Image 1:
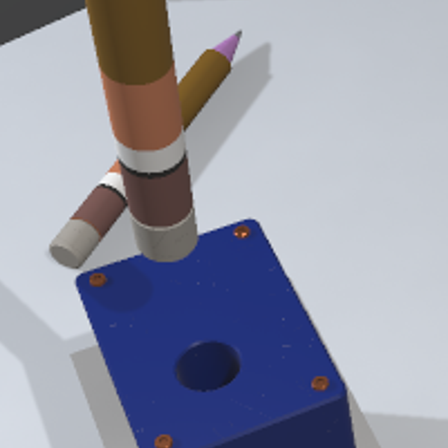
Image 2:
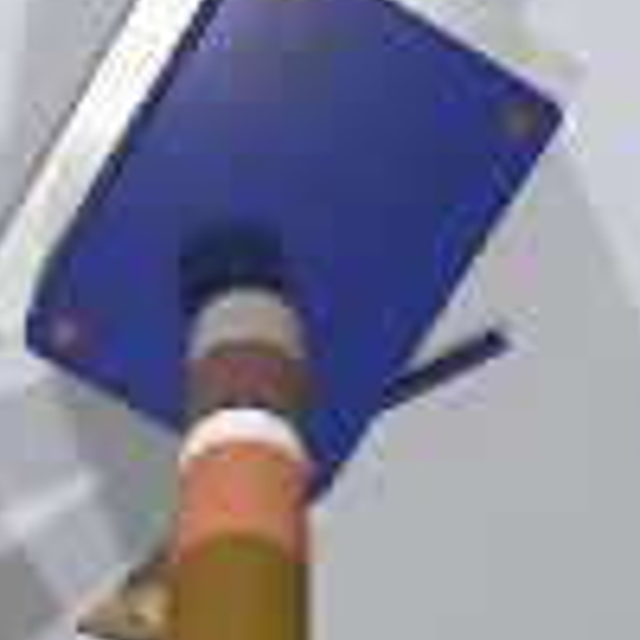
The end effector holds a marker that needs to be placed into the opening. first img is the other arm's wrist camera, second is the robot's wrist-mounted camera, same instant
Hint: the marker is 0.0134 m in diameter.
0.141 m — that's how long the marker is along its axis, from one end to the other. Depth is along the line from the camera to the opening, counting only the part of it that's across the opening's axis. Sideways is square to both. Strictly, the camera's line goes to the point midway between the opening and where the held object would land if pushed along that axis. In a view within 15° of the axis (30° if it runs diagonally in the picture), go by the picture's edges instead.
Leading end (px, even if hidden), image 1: (167, 239)
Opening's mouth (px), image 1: (208, 364)
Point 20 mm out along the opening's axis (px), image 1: (193, 311)
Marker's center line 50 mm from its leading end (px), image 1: (141, 89)
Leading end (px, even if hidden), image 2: (248, 338)
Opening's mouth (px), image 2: (235, 279)
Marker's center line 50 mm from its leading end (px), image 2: (240, 546)
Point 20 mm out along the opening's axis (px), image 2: (242, 308)
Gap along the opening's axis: 43.9 mm
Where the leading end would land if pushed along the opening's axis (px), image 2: (232, 270)
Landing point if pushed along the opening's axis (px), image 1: (203, 363)
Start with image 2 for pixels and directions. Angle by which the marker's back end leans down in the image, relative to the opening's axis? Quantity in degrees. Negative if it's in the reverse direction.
11
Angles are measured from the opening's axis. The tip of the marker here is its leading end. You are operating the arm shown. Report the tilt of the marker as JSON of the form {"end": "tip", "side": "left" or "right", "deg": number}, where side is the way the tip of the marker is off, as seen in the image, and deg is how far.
{"end": "tip", "side": "right", "deg": 4}
